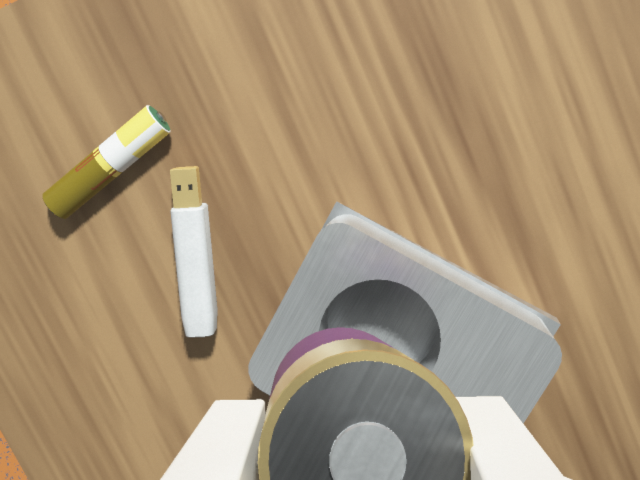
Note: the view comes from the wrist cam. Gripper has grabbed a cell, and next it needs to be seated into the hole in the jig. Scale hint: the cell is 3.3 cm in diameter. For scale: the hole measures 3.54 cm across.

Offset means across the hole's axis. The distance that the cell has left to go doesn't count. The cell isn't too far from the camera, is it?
Yes, it is.
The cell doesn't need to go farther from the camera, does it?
No, it doesn't.
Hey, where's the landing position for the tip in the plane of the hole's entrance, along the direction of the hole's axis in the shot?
[355, 348]
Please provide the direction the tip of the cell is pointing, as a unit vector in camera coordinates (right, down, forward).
[-0.04, 0.07, 1.00]
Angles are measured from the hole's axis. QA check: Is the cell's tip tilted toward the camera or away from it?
The tip is tilted 13.9° away from the camera.
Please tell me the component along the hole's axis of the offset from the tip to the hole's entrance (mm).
39.8
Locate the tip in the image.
[341, 397]
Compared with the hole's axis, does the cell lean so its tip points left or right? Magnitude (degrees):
6.7 degrees left
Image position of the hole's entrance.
[379, 339]
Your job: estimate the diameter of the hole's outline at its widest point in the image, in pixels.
123
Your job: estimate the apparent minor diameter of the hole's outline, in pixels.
117
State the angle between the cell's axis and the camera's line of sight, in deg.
9.4
